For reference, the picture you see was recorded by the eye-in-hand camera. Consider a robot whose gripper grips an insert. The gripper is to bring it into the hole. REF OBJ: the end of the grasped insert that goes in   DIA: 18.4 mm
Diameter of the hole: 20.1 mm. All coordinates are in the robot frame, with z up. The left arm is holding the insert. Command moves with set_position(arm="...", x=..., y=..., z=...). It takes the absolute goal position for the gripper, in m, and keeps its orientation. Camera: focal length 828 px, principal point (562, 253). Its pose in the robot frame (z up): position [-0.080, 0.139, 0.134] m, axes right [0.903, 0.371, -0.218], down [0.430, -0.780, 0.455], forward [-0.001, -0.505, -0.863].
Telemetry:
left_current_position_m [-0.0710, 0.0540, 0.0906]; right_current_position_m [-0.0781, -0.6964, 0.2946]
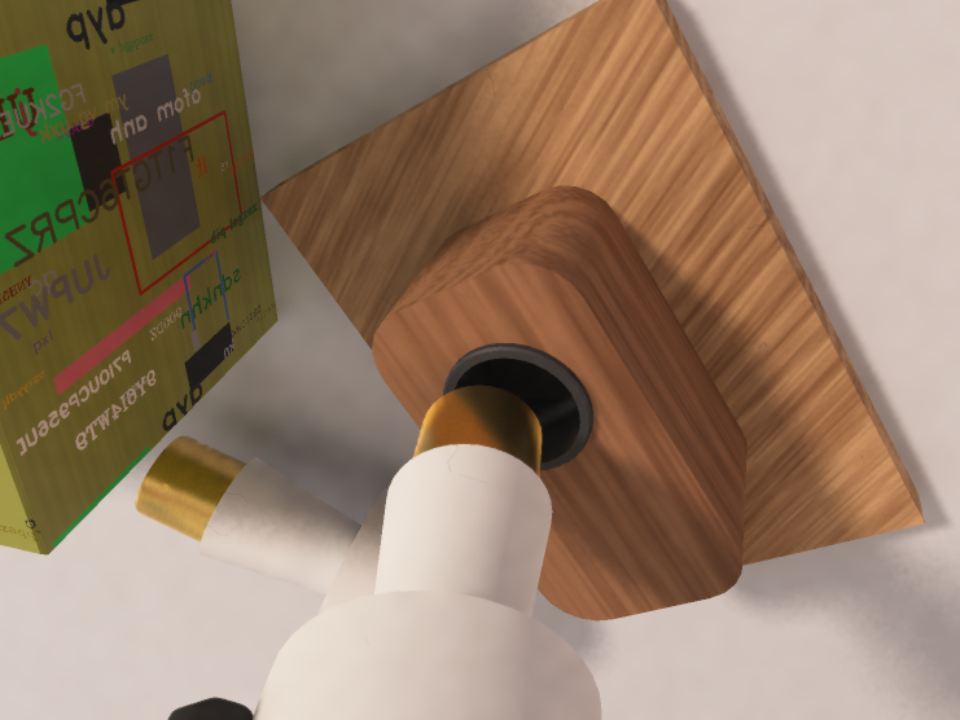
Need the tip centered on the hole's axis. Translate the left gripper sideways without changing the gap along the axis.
set_position(arm="left", x=-0.0677, y=0.0587, z=0.0906)
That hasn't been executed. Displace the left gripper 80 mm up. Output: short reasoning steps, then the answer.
Now at [-0.0710, 0.0540, 0.0906]
Move by [0.0000, 0.0000, 0.0800]
x: -0.0710 + 0.0000 = -0.0710
y: 0.0540 + 0.0000 = 0.0540
z: 0.0906 + 0.0800 = 0.1706
=> set_position(arm="left", x=-0.0710, y=0.0540, z=0.1706)
